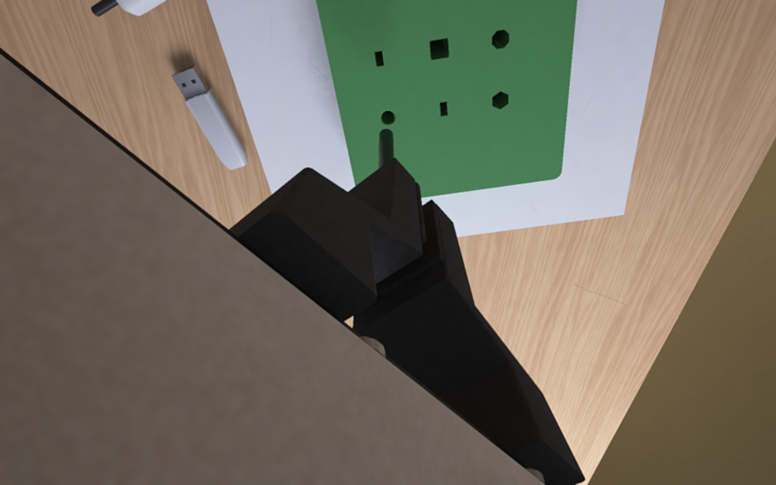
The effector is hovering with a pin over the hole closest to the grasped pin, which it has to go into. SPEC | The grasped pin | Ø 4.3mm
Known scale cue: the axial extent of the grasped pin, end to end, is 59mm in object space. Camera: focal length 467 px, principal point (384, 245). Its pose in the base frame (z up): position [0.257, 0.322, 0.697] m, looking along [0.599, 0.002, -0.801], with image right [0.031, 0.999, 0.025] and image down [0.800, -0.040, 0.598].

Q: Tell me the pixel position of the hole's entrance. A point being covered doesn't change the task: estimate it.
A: (388, 117)

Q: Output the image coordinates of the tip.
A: (386, 135)

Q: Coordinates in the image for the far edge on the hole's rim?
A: (388, 123)

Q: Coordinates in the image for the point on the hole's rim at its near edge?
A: (387, 110)

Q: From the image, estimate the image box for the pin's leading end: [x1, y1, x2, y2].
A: [379, 128, 393, 142]

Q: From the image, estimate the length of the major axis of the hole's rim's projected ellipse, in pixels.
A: 14

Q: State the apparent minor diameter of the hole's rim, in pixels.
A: 13

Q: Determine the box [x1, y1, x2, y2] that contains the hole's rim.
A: [381, 110, 394, 124]

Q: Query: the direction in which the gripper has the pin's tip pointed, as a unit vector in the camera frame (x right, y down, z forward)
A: [0.00, -0.60, 0.80]

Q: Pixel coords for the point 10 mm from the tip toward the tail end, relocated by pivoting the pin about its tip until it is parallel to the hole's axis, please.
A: (387, 149)

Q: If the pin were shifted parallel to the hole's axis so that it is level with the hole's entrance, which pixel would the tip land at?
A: (384, 113)

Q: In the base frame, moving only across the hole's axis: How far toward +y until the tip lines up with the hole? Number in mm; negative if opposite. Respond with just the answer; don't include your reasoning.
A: +1.0

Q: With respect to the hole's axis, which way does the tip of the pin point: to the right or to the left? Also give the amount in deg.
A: 1° right

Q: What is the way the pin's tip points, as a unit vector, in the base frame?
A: [0.00, 0.03, -1.00]

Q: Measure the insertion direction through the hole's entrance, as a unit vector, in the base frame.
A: [0.00, 0.00, -1.00]

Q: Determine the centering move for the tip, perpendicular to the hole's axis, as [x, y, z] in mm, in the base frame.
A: [1.4, 1.0, 0.0]

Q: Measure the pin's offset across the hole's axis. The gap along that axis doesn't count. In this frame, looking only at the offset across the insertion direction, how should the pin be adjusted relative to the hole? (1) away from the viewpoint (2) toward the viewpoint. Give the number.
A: 1

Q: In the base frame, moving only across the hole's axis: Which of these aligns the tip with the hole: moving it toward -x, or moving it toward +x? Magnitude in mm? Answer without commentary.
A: 1.4 mm +x
